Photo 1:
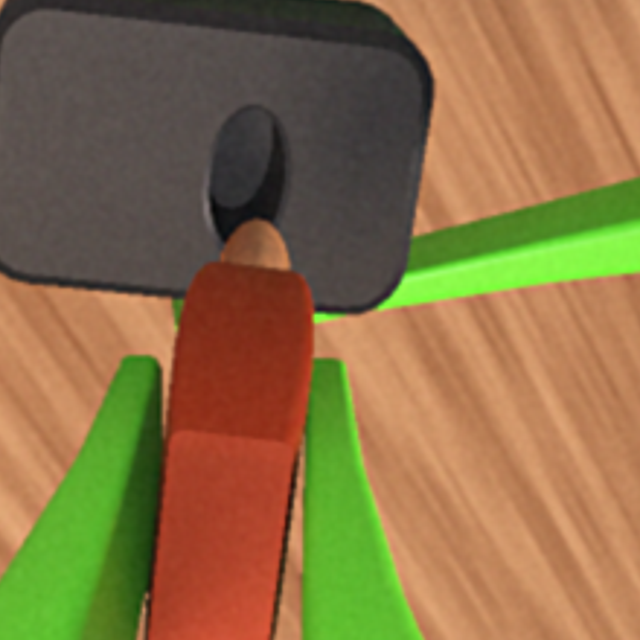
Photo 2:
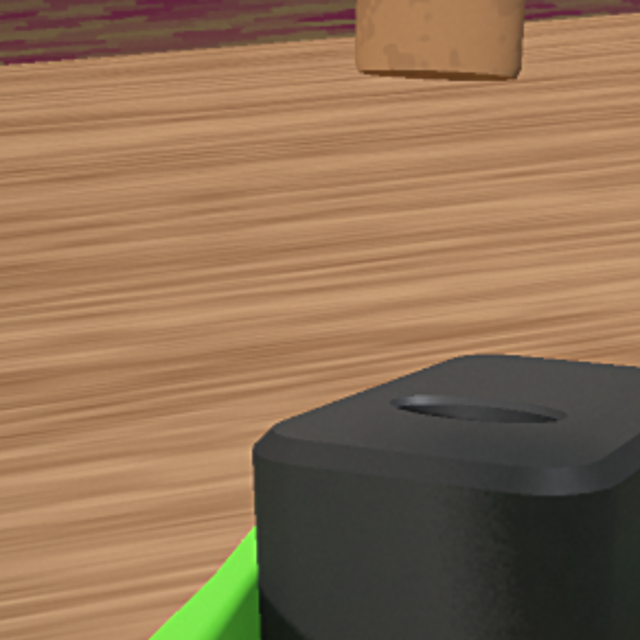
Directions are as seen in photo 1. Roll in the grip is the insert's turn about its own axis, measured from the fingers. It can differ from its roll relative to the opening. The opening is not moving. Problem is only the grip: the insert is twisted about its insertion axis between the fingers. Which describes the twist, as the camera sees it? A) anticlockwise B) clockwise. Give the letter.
B
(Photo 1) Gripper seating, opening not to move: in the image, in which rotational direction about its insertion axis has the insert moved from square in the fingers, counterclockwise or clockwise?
Clockwise
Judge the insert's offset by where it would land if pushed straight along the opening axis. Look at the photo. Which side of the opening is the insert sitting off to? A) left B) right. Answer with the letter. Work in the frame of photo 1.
A
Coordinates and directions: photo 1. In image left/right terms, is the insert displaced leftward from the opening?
Yes
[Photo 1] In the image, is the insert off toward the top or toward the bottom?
Bottom
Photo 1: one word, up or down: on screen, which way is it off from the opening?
down
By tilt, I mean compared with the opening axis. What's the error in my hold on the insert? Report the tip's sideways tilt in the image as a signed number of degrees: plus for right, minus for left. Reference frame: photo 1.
5°
